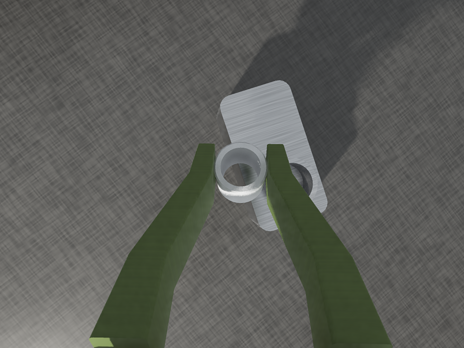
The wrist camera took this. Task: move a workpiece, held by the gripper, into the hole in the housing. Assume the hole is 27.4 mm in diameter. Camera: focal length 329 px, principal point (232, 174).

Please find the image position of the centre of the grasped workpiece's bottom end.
(240, 179)

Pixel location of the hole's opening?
(292, 183)

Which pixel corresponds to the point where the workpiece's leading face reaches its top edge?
(240, 157)

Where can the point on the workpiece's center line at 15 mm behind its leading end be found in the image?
(240, 173)

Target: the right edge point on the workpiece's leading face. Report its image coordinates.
(263, 179)

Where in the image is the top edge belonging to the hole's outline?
(292, 162)

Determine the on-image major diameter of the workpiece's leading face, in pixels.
47 px

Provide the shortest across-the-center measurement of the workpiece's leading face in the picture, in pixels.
45 px

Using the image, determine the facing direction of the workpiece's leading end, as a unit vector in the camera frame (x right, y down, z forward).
[0.02, 0.26, 0.97]

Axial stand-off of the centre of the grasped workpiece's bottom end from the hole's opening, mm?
20.1 mm

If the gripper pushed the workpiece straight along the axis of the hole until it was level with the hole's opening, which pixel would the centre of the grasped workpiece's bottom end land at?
(236, 179)

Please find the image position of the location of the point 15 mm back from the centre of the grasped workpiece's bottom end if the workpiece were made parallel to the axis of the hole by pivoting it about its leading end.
(244, 180)

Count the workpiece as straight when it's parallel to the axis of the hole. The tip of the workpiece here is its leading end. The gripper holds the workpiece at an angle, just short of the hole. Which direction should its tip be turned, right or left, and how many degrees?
Left, 7 degrees

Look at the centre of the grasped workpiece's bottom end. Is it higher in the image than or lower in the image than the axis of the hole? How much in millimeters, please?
Higher, 2.8 mm

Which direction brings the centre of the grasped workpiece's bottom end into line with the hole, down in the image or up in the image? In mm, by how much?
Down, 2.8 mm

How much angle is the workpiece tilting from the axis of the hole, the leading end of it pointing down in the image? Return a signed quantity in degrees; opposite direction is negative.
+14

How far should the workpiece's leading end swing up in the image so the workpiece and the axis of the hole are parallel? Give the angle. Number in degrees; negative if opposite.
+14
